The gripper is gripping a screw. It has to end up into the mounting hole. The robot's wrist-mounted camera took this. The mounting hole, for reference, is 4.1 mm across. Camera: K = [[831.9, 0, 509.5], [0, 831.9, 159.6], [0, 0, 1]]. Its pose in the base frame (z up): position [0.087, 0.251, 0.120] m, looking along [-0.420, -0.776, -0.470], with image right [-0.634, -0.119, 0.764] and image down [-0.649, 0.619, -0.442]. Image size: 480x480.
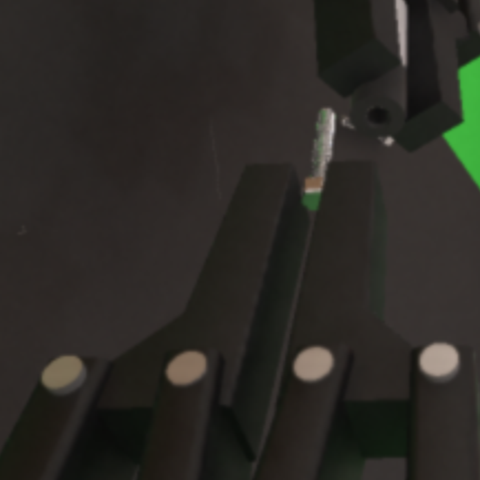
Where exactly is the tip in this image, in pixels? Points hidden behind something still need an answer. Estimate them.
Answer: (326, 114)
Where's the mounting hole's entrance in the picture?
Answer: (377, 117)
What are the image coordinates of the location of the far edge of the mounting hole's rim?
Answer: (376, 126)
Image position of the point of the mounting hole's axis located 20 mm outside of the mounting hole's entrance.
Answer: (373, 191)
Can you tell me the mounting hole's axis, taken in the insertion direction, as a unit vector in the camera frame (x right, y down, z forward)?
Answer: [-0.09, -0.67, 0.74]
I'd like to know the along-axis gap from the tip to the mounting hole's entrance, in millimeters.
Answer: 5 mm
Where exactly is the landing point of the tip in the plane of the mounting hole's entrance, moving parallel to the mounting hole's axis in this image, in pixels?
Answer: (328, 98)
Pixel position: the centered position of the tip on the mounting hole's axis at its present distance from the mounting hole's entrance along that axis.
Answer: (376, 133)
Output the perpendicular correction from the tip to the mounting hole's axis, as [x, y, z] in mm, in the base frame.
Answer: [-9.1, -2.0, 3.0]
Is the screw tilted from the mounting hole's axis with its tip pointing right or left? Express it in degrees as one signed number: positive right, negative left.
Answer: 0
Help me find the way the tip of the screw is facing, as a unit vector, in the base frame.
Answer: [0.18, -0.98, -0.12]
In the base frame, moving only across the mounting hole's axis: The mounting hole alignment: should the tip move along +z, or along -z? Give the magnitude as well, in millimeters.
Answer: +z, 3 mm
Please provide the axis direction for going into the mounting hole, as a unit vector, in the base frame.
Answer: [0.18, -0.98, -0.12]
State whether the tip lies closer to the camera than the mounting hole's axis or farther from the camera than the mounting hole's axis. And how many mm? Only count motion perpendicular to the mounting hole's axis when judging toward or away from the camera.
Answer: closer, 3 mm
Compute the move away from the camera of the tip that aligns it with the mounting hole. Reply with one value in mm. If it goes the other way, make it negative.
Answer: 3
